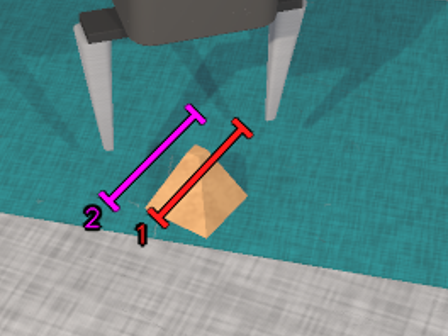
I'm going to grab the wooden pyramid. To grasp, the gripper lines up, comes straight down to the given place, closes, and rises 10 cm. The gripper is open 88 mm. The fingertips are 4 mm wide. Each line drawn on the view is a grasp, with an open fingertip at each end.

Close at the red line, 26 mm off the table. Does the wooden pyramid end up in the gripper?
Yes
